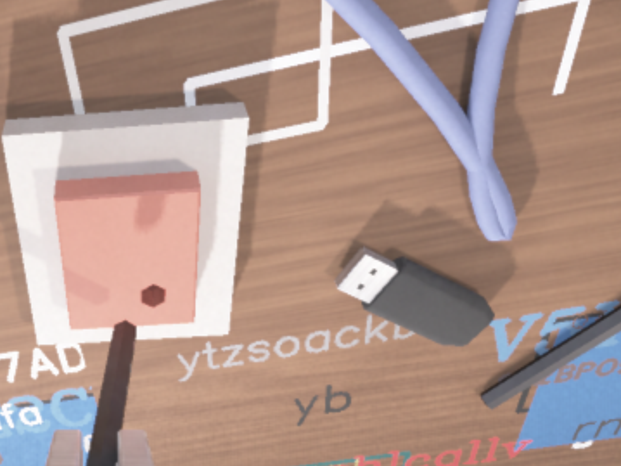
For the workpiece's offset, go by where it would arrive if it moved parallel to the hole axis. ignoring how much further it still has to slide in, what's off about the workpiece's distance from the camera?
it's too far
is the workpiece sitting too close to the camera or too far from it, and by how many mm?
too far from the camera, 2.4 mm
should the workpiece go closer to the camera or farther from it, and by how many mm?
closer to the camera, 2.4 mm
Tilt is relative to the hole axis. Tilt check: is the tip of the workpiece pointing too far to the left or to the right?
right
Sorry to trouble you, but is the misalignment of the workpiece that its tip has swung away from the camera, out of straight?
Yes
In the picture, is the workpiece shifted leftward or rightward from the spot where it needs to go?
It's shifted leftward.
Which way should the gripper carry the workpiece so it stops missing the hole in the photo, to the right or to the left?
It should carry it to the right.
